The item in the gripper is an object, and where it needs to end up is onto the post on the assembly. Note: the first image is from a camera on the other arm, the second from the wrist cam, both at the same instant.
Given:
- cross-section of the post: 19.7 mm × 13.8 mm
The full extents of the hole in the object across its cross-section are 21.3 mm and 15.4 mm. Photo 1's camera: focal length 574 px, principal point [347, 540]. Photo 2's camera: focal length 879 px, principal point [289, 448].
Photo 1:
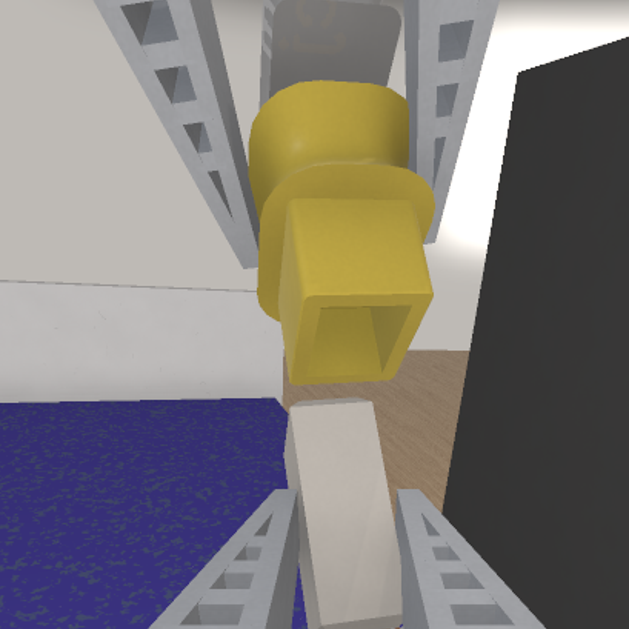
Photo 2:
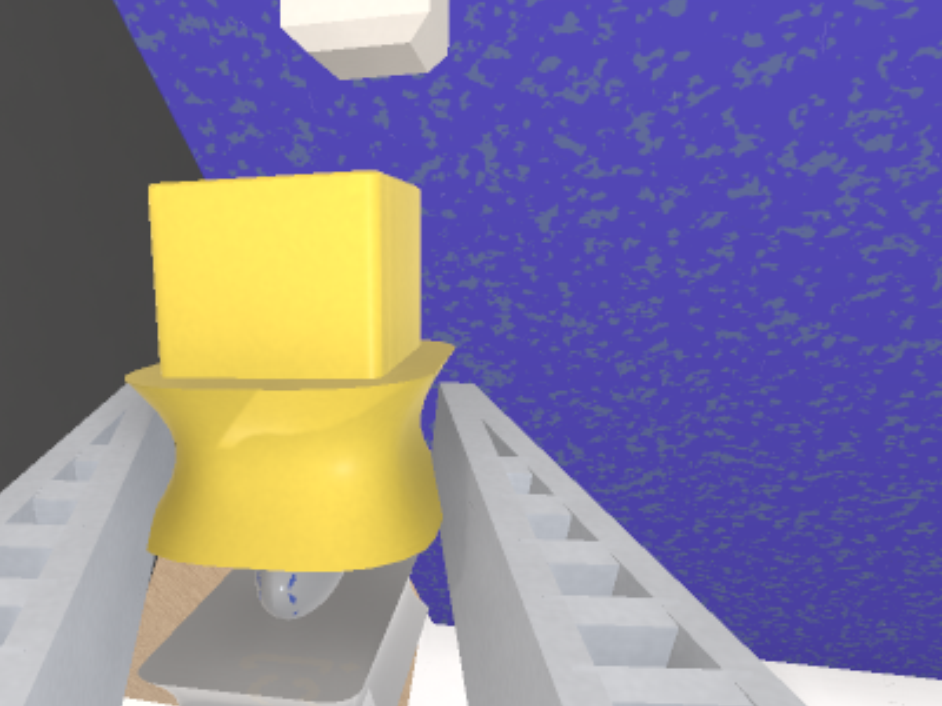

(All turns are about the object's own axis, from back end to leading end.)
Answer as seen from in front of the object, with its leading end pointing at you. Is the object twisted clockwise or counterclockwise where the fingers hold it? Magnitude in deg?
15 degrees clockwise
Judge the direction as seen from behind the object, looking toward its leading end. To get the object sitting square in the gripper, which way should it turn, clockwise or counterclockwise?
clockwise
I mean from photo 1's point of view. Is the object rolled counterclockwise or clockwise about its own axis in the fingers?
clockwise
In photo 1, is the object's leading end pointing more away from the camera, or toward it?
toward
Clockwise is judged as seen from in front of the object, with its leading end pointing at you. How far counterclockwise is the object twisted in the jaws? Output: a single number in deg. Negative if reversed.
-15
